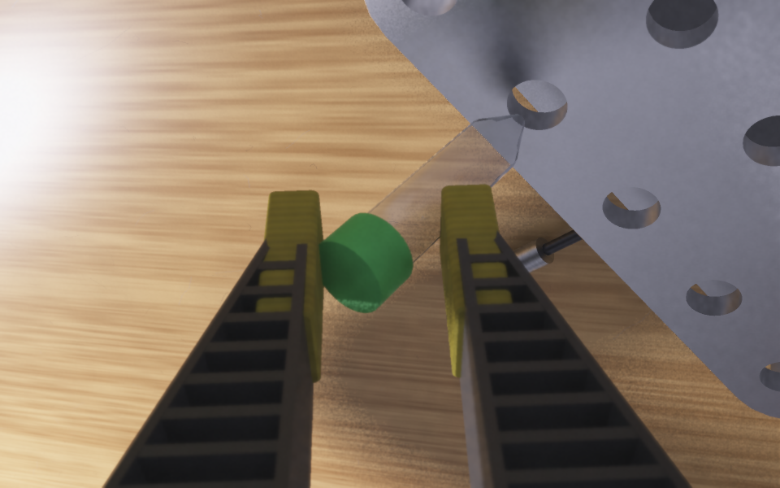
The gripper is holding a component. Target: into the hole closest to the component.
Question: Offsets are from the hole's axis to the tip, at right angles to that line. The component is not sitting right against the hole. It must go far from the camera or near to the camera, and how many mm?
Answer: Near to the camera, by 2.2 mm.

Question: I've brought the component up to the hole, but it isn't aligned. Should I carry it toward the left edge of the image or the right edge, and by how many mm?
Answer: The right edge, 3.2 mm

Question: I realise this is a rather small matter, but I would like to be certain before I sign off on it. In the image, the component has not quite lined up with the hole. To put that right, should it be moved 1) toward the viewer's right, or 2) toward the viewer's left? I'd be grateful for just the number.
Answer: 1

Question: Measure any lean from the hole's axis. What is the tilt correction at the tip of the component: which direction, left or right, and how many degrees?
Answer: Left, 21°

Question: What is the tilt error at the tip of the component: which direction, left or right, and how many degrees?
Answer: Right, 21°

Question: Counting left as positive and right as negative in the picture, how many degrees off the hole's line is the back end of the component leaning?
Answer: 21°
